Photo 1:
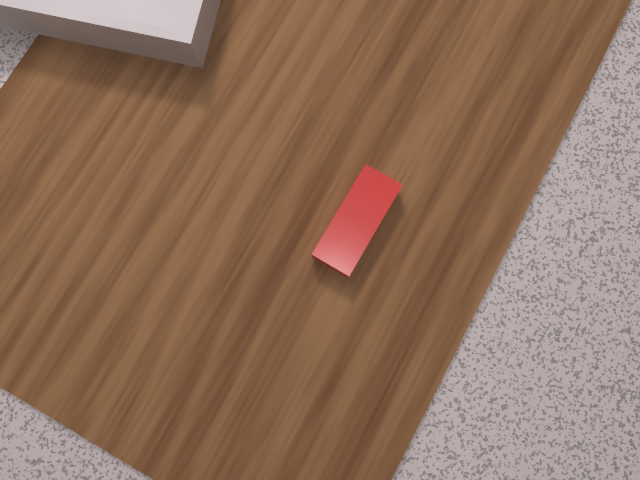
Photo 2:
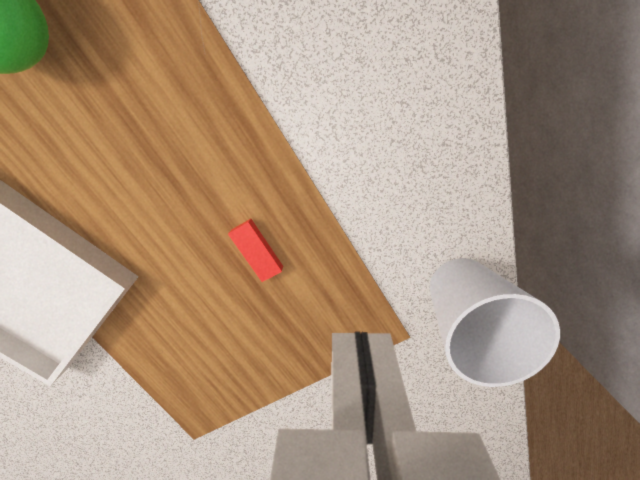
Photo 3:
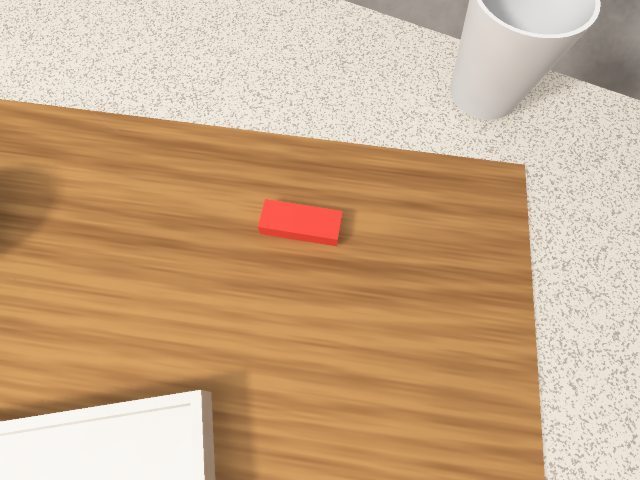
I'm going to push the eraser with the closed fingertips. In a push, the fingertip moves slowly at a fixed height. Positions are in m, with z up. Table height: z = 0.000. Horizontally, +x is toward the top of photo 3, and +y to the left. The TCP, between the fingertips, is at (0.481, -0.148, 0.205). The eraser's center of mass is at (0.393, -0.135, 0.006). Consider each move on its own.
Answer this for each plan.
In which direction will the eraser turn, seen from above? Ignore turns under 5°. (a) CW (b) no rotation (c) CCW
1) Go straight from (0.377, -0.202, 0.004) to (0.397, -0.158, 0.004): c
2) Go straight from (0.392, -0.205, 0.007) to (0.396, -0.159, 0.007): b
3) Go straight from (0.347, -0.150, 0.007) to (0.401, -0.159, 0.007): c
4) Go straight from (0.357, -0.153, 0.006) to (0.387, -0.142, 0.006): c
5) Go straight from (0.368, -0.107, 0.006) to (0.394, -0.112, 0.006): a
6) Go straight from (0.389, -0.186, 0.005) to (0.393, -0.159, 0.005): b
